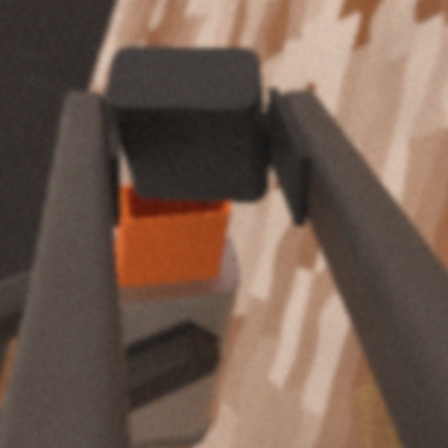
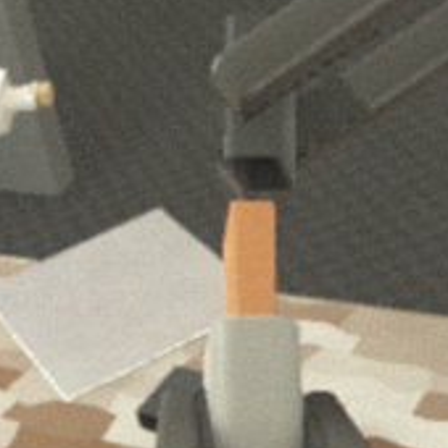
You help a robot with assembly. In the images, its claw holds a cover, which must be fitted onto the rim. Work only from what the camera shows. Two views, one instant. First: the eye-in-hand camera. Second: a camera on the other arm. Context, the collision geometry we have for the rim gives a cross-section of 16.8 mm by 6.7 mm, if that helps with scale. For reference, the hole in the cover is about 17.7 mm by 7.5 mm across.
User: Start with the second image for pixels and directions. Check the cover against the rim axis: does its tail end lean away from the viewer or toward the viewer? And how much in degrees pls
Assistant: toward, 11 deg
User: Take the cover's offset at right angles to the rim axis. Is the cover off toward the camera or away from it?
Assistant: away
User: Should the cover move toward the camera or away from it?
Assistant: toward
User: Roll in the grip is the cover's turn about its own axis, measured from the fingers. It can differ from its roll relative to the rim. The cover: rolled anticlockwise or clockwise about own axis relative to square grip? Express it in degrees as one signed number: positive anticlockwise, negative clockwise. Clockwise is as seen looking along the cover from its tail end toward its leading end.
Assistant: -9
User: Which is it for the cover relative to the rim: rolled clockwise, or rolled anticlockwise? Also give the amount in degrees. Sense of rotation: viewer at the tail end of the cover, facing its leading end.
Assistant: clockwise, 15 deg
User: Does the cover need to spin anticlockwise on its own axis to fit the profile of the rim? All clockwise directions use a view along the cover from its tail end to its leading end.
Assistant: yes
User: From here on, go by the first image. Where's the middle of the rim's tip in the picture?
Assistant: x=175, y=199
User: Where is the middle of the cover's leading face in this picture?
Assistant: x=201, y=173
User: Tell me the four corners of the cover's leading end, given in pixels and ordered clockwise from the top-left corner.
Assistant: x=139, y=142, x=272, y=146, x=267, y=204, x=131, y=199
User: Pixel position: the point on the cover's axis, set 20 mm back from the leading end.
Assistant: x=186, y=96
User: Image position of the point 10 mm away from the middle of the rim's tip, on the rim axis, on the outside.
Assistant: x=179, y=163
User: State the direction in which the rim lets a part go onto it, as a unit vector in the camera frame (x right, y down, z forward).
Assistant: [0.00, 0.57, 0.82]
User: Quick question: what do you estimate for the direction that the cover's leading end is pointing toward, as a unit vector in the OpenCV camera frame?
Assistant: [0.18, 0.54, 0.82]
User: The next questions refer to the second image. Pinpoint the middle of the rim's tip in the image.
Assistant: x=247, y=225
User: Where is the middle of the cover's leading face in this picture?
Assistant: x=260, y=175
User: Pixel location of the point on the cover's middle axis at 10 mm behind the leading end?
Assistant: x=261, y=118
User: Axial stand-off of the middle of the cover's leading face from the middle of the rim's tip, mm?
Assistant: 11 mm
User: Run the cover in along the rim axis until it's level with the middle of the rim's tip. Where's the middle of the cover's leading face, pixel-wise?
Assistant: x=262, y=233
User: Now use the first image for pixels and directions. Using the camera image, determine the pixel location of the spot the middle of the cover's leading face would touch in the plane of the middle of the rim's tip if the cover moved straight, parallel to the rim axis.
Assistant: x=196, y=212
